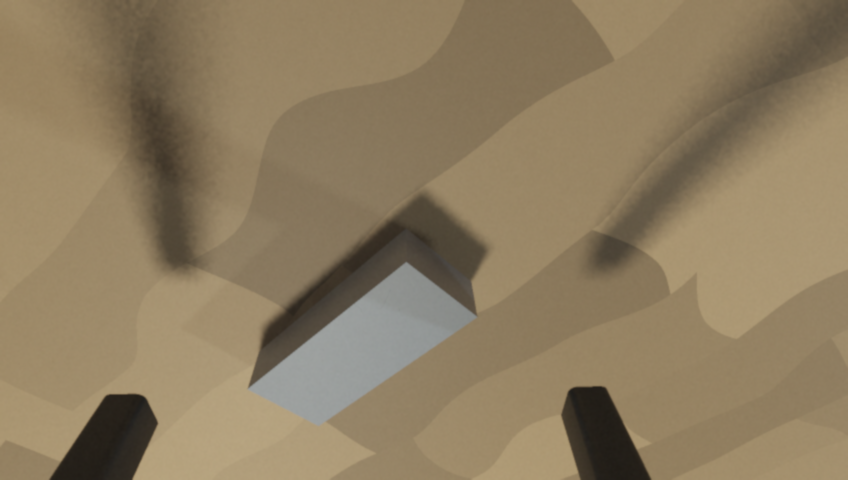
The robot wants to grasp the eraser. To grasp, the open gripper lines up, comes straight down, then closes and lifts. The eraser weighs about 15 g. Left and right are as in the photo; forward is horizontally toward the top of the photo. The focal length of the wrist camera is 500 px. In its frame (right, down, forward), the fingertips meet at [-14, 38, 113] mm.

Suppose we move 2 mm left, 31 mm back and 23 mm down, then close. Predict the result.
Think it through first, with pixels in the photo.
Open fingertips: [210, 408] and [521, 403]
Their height above the table: 4 mm
Way in: clear.
The fingers overlap it by 9 mm from their tips.
They only catch its edge, so the first finger pushes it aside.
Answer: A finger catches its edge, and pushes it aside.

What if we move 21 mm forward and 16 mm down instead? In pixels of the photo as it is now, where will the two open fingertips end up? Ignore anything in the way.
[152, 293] and [560, 290]
